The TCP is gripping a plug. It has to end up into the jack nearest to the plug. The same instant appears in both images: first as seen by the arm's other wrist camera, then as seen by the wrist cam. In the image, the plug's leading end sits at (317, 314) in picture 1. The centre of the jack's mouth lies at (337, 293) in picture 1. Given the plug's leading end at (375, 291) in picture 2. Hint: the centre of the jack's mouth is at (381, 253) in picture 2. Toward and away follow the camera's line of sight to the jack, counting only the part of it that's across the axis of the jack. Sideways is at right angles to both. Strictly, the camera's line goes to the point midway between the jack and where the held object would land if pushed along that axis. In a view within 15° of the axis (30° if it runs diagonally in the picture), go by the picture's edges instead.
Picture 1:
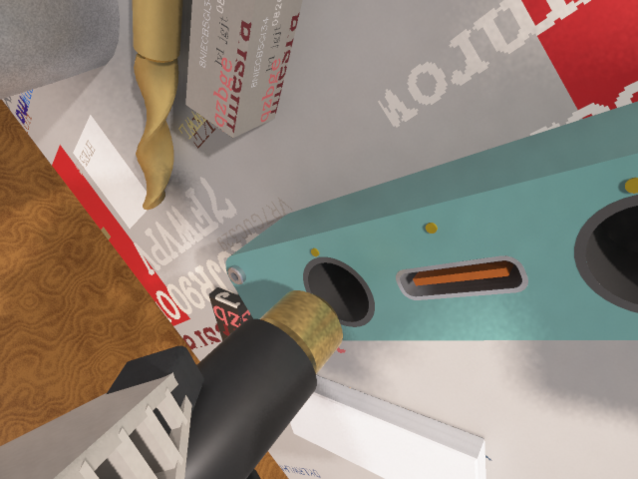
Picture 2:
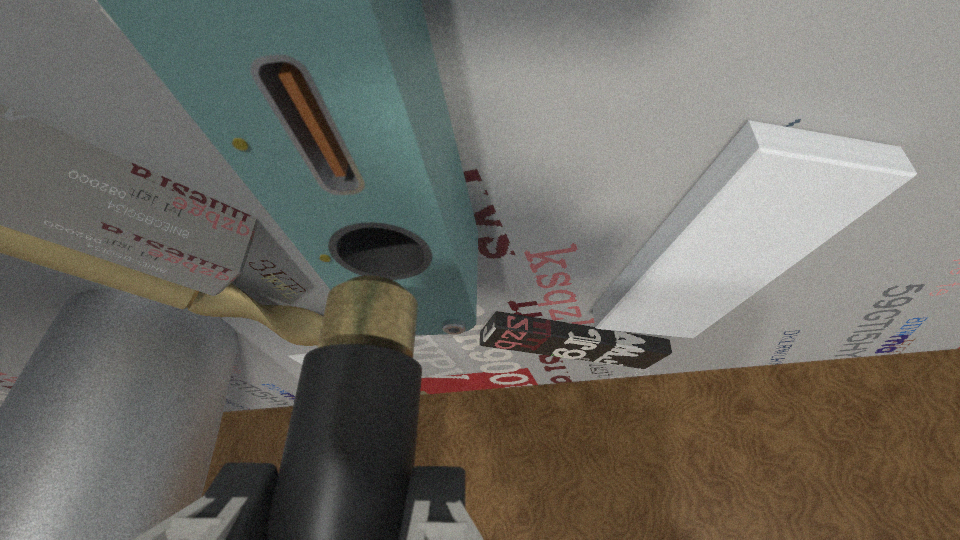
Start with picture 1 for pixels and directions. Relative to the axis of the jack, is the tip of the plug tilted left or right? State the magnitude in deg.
0°
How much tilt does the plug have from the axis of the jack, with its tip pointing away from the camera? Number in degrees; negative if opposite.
0
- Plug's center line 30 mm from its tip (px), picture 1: (215, 423)
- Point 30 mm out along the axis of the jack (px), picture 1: (248, 389)
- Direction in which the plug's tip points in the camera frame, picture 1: [0.56, -0.49, 0.67]
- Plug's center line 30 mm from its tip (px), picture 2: (348, 473)
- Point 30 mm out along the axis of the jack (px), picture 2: (357, 417)
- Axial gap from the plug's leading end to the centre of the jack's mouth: 8.0 mm
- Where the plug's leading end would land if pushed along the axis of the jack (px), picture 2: (380, 253)
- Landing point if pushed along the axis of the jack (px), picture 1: (337, 292)
